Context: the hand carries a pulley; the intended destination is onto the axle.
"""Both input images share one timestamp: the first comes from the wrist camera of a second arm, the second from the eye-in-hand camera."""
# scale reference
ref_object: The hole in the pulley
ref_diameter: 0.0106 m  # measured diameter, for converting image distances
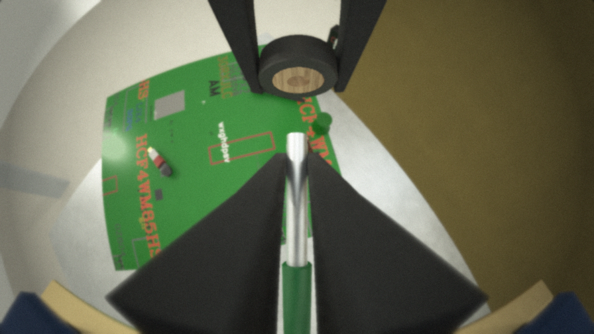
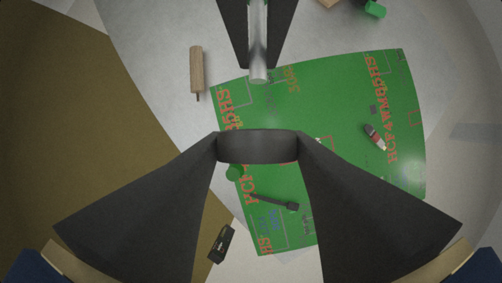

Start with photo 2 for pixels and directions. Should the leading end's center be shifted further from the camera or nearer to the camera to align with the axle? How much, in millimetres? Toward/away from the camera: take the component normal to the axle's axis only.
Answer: 3 mm further

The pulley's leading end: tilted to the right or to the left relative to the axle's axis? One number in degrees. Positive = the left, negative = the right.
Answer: 1

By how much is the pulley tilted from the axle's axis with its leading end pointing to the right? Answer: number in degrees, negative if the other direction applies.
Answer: -1
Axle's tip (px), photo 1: (296, 135)
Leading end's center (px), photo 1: (298, 81)
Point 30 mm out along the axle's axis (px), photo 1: (296, 77)
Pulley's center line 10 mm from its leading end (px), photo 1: (297, 64)
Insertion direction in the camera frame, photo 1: [0.00, 0.99, -0.13]
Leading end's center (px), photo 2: (256, 131)
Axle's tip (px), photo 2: (257, 81)
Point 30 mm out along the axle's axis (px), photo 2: (258, 140)
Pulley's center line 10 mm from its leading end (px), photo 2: (257, 152)
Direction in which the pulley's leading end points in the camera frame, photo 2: [-0.01, -1.00, 0.01]
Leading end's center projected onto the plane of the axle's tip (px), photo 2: (256, 79)
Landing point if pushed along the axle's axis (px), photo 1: (298, 133)
